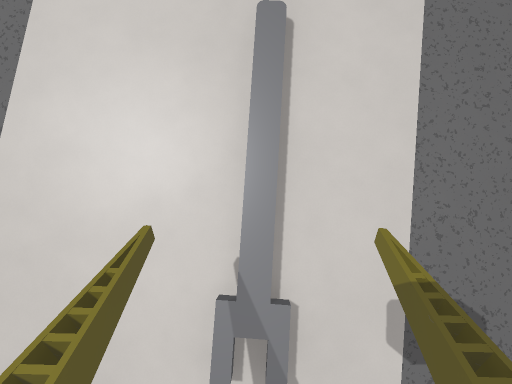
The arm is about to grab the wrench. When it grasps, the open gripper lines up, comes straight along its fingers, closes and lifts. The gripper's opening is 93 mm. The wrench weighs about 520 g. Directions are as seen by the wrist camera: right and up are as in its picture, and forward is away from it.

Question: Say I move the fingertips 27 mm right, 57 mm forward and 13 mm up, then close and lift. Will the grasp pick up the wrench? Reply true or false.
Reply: true

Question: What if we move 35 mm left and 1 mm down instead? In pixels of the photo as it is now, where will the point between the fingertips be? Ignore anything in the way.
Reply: [180, 235]

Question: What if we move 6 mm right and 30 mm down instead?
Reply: [276, 304]

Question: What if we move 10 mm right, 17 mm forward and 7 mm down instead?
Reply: [282, 242]

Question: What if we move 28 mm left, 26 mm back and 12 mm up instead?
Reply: [176, 208]

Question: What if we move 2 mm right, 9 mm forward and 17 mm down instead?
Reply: [266, 267]

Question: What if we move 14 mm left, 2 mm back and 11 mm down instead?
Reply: [229, 261]

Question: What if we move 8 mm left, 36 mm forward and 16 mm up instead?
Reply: [246, 195]

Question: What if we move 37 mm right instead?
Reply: [352, 233]
